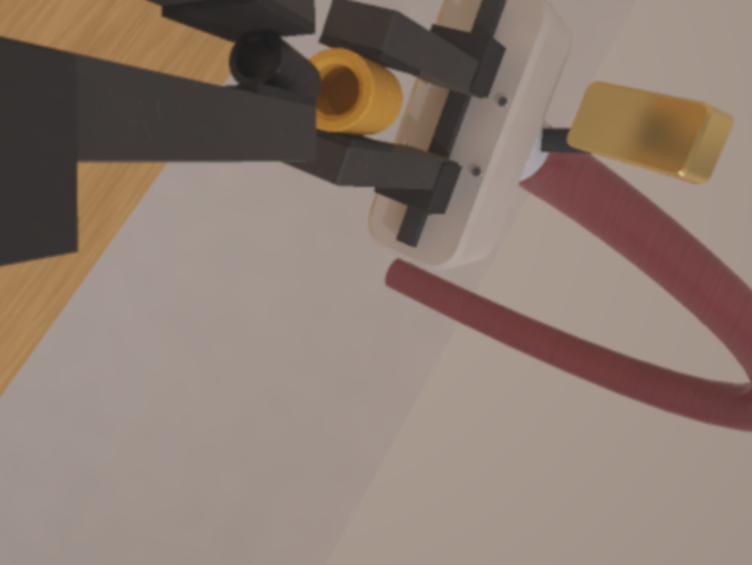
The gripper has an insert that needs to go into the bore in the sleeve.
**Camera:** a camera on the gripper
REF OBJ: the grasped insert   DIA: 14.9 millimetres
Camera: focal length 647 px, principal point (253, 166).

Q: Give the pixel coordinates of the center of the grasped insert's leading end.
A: (295, 85)
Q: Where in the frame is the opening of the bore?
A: (332, 89)
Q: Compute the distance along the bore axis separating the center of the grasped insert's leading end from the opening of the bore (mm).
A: 29.5 mm
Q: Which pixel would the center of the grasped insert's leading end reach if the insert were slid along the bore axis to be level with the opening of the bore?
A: (332, 94)
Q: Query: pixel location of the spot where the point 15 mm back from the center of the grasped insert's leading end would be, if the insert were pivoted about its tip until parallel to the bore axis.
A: (272, 78)
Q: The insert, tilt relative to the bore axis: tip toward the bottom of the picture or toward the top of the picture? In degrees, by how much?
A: down, 9°
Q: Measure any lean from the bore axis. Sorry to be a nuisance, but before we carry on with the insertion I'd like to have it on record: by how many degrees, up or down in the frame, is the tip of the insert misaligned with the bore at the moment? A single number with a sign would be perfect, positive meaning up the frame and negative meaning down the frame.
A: -9°
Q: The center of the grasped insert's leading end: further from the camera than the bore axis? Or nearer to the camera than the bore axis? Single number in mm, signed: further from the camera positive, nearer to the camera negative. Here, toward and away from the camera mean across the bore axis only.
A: -0.6
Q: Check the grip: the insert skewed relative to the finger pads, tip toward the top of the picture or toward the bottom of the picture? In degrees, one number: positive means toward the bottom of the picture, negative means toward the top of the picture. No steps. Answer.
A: +9
